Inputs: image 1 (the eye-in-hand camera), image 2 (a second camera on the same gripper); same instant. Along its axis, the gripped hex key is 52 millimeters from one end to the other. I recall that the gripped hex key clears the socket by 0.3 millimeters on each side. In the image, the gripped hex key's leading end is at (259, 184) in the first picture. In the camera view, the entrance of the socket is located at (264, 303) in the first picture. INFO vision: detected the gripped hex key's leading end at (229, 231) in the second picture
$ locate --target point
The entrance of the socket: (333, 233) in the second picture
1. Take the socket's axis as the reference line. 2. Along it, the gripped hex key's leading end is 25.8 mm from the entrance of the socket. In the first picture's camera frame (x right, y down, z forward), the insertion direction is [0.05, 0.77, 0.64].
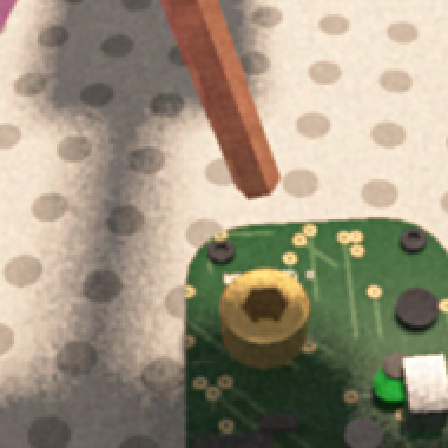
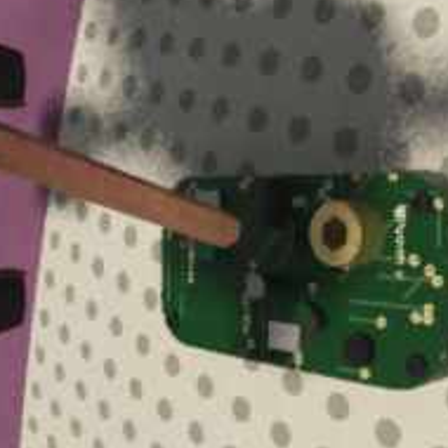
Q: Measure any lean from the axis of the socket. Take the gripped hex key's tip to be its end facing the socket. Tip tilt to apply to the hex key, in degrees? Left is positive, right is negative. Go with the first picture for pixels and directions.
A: +14°

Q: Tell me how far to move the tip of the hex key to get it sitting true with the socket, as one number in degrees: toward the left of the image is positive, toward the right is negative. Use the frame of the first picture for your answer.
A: 14°

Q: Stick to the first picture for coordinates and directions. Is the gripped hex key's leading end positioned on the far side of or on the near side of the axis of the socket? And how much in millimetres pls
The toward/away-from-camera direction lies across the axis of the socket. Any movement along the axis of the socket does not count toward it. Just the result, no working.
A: 0 mm

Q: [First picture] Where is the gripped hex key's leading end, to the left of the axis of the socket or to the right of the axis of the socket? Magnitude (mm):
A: 1 mm left

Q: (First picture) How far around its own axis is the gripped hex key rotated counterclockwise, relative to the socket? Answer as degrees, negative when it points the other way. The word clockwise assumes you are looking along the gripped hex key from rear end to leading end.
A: 0

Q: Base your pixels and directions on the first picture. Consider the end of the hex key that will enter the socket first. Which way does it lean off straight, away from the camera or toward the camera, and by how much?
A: Toward the camera, 4°

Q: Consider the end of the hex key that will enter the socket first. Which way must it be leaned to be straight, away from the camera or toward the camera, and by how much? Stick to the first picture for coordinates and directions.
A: Away from the camera, 4°
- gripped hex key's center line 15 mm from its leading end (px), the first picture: (224, 93)
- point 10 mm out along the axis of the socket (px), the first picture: (264, 262)
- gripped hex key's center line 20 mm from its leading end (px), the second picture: (135, 196)
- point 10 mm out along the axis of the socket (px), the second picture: (296, 234)
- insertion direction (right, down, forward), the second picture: [0.68, 0.04, 0.74]
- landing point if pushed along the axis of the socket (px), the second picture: (334, 230)
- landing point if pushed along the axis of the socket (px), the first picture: (260, 301)
